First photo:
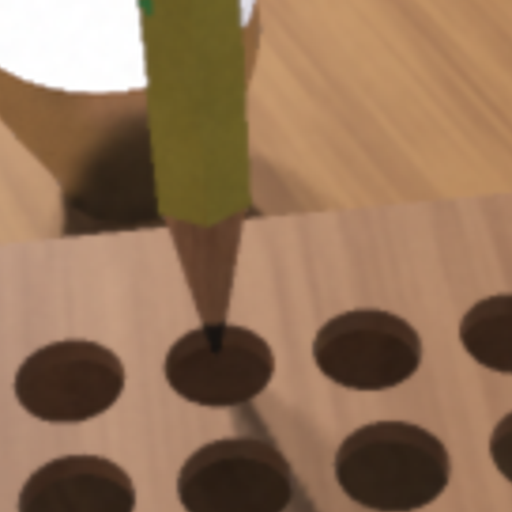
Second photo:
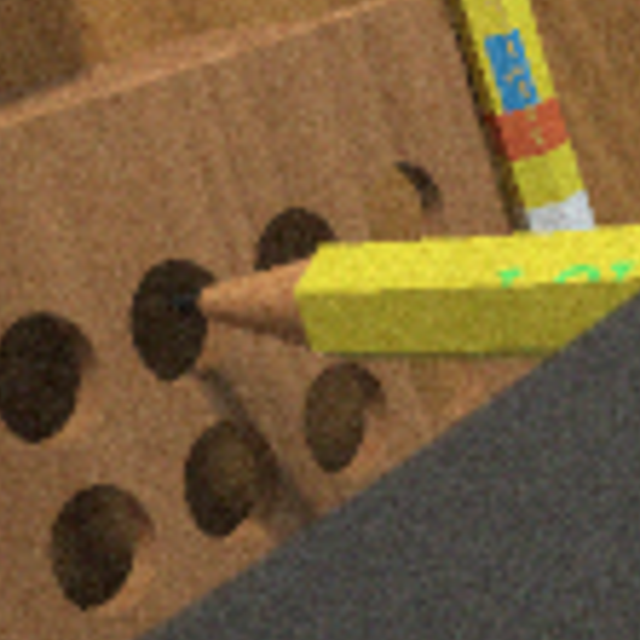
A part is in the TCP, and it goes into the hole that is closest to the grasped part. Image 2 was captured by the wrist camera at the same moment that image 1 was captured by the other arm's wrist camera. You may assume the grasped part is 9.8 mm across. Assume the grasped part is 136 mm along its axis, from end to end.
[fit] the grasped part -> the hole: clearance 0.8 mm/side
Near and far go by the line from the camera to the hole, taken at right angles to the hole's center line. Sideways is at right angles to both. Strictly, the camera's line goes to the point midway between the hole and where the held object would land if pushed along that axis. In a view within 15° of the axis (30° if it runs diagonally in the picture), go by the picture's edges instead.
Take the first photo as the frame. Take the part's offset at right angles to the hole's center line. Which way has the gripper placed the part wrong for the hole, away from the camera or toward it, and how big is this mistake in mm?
Away from the camera, 1.8 mm.

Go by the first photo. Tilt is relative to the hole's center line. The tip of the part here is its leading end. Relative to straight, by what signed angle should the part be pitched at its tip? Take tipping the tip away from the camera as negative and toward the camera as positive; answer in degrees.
-2°

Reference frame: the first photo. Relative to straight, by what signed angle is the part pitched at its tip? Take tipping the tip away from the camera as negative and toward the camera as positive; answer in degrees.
+2°

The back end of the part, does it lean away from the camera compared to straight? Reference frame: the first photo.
Yes
